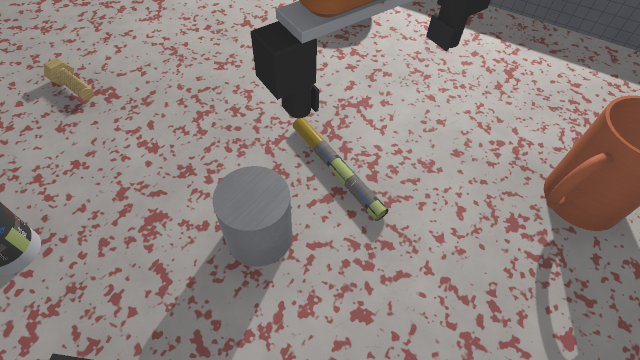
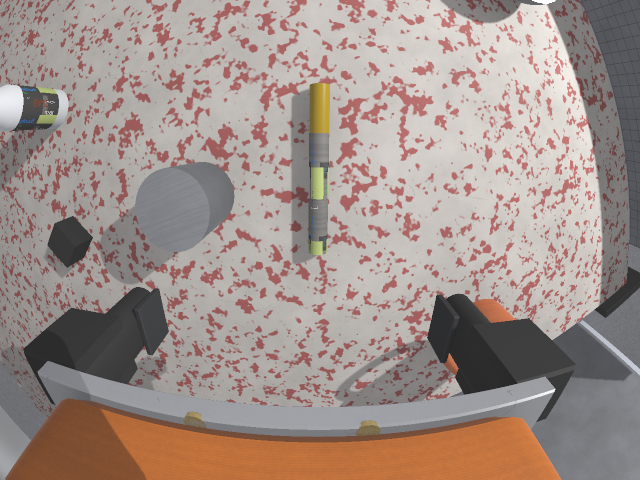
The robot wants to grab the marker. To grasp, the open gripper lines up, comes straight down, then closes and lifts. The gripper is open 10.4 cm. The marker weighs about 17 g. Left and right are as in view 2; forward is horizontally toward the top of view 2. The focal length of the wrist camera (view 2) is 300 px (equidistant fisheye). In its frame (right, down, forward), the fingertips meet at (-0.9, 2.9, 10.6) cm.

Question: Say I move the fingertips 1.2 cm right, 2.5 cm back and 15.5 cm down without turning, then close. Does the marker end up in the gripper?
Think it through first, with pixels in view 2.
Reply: Open fingertips: (260, 245) and (378, 247)
Their height above the table: 0.5 cm
Way in: clear.
The fingers overlap it by 1.1 cm from their tips.
Width at the pads: 1.5 cm
Once gripped, the pads press on it head-on.
Weight: about 17 g
Center of mass: (318, 169), 6.5 cm horizontally from the middle of where it's gripped
The pads can hold that.
Answer: Yes.

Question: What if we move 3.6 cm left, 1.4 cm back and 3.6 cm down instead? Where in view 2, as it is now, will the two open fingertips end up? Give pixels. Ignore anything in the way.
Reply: (141, 295) and (332, 305)

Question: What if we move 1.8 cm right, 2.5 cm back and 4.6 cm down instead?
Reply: (239, 310) and (426, 310)
